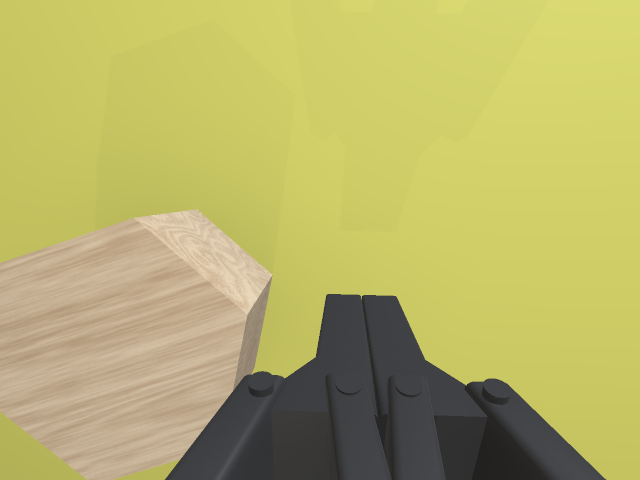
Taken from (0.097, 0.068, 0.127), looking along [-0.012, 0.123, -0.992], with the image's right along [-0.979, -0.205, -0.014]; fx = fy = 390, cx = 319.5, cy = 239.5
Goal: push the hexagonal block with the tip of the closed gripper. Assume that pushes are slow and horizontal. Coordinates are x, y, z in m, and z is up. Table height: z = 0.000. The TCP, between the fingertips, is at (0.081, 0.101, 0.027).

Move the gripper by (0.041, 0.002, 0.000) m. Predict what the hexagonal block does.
It slides, and turns counterclockwise by about 5° (seen from above).

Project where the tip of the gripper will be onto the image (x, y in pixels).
(207, 304)

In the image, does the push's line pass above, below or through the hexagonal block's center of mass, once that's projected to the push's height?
Above it
